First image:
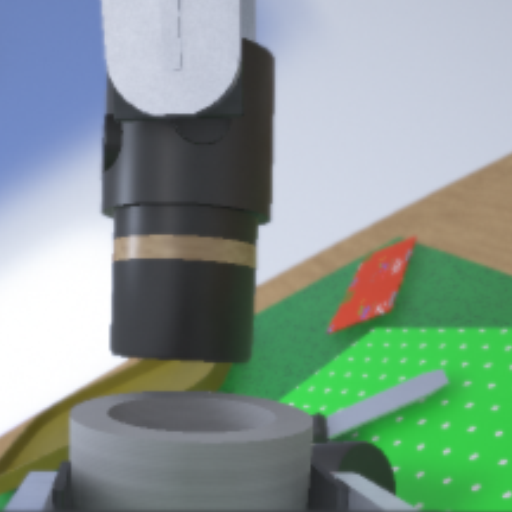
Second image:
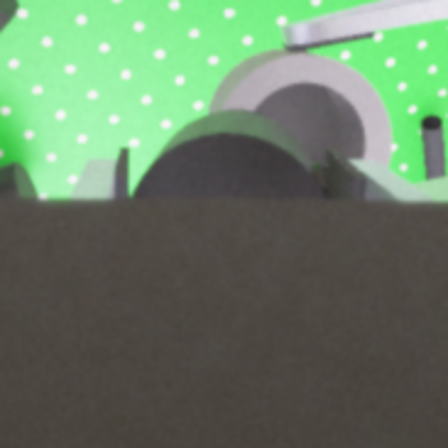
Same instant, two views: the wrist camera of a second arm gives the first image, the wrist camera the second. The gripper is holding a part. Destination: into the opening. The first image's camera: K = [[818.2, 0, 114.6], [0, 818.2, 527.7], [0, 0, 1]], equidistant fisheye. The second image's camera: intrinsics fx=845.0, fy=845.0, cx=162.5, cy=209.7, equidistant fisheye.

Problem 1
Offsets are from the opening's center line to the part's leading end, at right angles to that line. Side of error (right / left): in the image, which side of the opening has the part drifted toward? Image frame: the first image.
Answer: Left

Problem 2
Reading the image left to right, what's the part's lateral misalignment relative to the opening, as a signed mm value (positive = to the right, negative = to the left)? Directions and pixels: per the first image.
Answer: -2.4 mm

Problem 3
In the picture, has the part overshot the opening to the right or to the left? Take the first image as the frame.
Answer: It has overshot to the left.

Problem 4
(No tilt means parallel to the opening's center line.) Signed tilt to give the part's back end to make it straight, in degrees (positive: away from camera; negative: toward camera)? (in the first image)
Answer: -7°

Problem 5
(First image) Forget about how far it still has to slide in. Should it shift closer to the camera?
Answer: Yes

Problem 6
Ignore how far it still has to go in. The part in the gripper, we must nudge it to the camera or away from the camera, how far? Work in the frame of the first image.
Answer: To the camera, 17.7 mm.
